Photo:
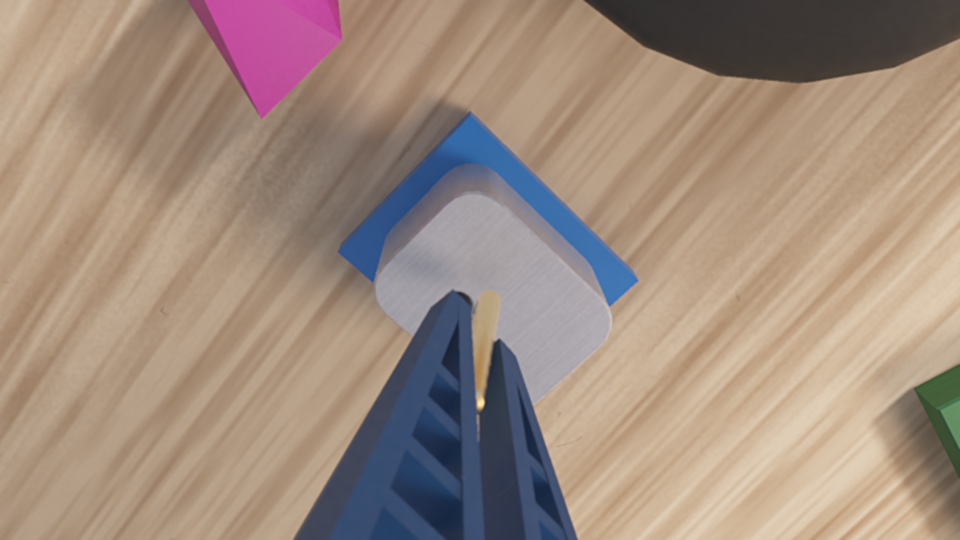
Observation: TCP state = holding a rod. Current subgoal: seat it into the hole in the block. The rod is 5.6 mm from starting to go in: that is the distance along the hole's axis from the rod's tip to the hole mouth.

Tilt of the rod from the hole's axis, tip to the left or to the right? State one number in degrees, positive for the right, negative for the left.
+5.1
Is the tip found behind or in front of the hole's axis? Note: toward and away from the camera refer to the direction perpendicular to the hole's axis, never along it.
In front
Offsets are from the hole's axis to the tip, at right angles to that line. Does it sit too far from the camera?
No.
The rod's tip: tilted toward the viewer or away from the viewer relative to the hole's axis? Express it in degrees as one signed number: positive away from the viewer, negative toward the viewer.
+8.0
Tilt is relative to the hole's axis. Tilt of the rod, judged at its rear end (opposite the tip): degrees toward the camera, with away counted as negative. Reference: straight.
8.0°
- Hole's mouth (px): (456, 307)
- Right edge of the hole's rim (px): (472, 306)
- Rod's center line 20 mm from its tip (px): (481, 333)
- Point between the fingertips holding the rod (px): (473, 331)
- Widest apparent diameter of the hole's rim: 33 px
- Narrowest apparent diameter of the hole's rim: 30 px
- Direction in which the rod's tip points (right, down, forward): [0.07, -0.22, 0.97]
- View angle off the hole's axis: 22.9 degrees
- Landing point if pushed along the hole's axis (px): (488, 289)
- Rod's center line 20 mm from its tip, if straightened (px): (493, 349)
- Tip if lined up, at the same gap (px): (456, 319)
